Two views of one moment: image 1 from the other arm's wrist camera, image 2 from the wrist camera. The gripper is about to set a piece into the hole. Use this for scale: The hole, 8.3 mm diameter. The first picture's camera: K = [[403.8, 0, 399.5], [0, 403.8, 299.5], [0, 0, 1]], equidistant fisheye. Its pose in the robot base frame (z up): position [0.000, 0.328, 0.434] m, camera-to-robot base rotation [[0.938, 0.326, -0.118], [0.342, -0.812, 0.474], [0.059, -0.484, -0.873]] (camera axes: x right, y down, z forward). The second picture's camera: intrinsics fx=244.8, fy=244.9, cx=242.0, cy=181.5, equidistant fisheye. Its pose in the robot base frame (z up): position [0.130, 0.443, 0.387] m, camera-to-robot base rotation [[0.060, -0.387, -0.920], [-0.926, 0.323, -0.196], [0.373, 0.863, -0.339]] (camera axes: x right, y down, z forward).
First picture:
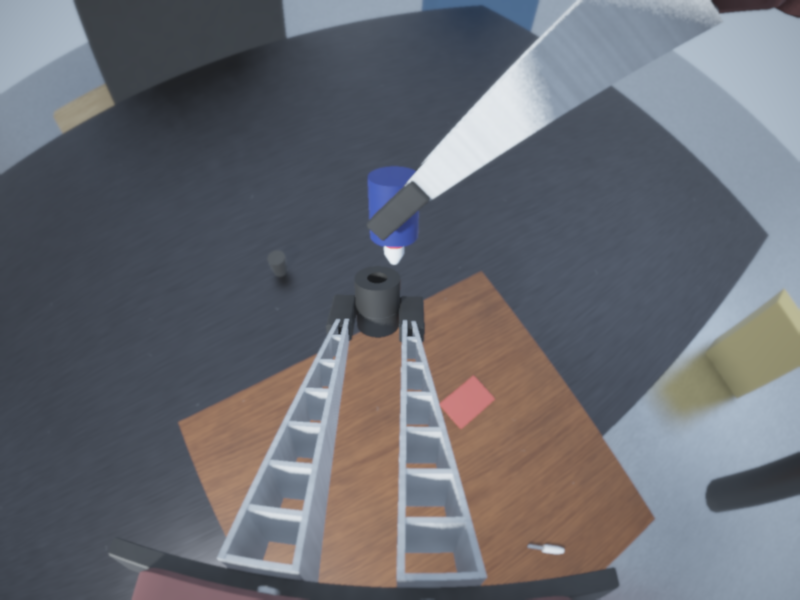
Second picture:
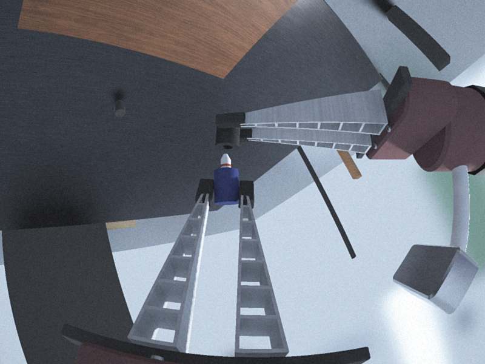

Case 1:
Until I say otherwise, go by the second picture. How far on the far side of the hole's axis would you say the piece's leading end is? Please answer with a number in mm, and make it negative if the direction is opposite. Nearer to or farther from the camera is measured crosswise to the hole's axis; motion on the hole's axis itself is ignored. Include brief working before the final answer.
The second picture: tip at (225, 154), hole at (227, 147)
The first picture: tip at (394, 261), hole at (377, 277)
Let g be the gap along the axis, d the offset away from the second picture's camera, and s the offset to the right in the second picture
s ≈ -1.0 mm
In the second picture it looks 5.3 mm out along the axis: 0.94 g + 0.35 d = 5.3
In the first picture it looks 6.7 mm across the axis (right is positive): -0.93 d - 0.37 s = 6.7
Solving: g = 8.2 mm, d = -6.8 mm
=> -6.8
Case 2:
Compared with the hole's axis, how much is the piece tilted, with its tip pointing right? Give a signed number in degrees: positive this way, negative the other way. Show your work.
Tip at (225, 154)
30 mm back along its center line: (226, 195)
If it were straight, that would be at (223, 195)
The difference has a component of 3.9 px right
At about 1.44 px/mm, that's 3.9 / 1.44 = 2.7 mm
Its tail end leans asin(2.7 / 30) = 5° that way, so its tip points left
=> -5
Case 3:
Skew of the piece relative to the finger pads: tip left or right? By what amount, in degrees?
Left, 5°
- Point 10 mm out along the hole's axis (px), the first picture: (376, 255)
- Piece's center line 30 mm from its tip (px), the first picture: (393, 191)
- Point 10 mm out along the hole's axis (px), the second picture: (226, 159)
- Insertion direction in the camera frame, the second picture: [0.04, -0.98, 0.21]
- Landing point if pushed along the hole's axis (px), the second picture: (226, 143)
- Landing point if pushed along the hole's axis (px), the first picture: (394, 279)
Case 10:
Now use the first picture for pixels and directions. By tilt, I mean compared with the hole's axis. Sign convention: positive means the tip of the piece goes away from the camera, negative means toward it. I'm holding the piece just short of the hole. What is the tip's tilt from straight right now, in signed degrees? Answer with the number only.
5
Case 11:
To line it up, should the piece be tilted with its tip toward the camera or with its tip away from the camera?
Tilt it 5° with its tip toward the camera.
